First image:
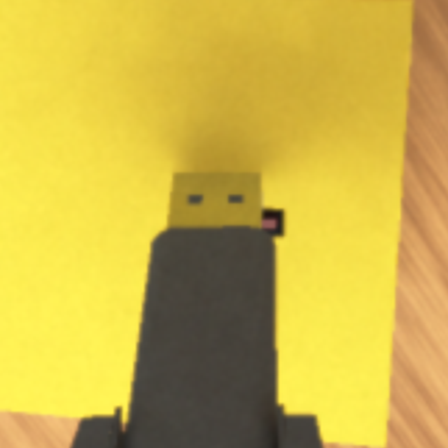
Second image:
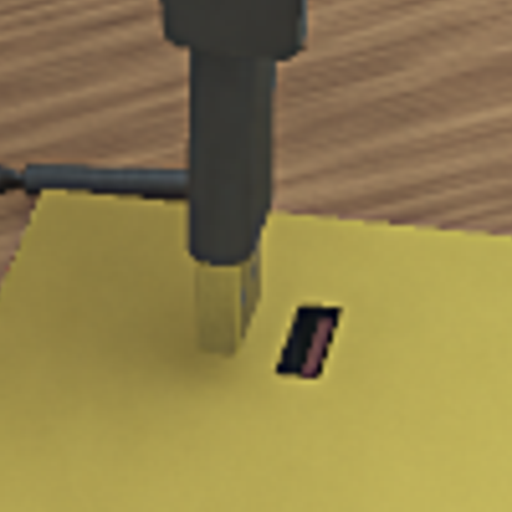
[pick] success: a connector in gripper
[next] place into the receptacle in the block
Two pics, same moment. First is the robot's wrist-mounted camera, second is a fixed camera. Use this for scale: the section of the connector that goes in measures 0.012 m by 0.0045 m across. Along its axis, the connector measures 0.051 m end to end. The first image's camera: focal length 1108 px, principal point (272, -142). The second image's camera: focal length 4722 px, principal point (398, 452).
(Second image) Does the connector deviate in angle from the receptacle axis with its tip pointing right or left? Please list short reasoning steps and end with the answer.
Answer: Tip at (228, 325)
30 mm back along its center line: (232, 82)
If it were straight, that would be at (213, 98)
The difference has a component of 19.6 px right
At about 9.67 px/mm, that's 19.6 / 9.67 = 2.0 mm
Its rear end leans asin(2.0 / 30) = 4° that way, so its tip points left
Final answer: left
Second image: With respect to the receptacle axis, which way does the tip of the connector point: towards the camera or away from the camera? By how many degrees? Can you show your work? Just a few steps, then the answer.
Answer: If it were straight, the connector would be seen about 51° from end-on
It's seen about 57° from end-on
Its rear end leans 57 - 51 = 6° away from the camera, so its tip points towards the camera
Final answer: 6° towards
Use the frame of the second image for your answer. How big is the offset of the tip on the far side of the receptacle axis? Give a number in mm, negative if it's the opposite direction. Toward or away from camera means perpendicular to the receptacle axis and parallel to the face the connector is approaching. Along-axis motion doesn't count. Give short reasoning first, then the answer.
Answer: The second image: tip at (228, 325), receptacle at (308, 341)
The first image: tip at (217, 184), receptacle at (241, 220)
Let g be the gap along the axis, d the offset away from the second image's camera, and s the offset to the right in the second image
s ≈ -8.5 mm
In the second image it looks 2.2 mm out along the axis: 0.78 g + 0.63 d + 0.01 s = 2.2
In the first image it looks -4.0 mm across the axis (right is positive): 0.91 d + 0.41 s = -4.0
Solving: g = 3.4 mm, d = -0.6 mm
Final answer: -0.6
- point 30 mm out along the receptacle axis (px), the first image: (206, 388)
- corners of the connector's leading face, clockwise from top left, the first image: (172, 171), (261, 170), (262, 197), (174, 198)
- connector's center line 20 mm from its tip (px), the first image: (210, 294)
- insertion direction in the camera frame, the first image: [0.10, -0.34, 0.94]
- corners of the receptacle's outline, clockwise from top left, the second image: (299, 303), (343, 308), (319, 379), (273, 374)
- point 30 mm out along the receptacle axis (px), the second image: (297, 116)
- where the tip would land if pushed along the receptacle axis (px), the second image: (230, 349)
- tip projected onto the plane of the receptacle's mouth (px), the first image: (221, 169)
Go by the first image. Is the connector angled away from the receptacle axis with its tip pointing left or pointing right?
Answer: left
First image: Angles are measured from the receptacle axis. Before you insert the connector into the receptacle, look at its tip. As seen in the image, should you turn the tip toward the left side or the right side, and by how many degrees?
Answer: The right side, 7 degrees
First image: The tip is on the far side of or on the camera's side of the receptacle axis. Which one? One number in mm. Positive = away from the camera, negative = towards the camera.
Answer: -7.4
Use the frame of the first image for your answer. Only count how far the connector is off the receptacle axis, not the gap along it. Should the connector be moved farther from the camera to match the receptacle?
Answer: Yes
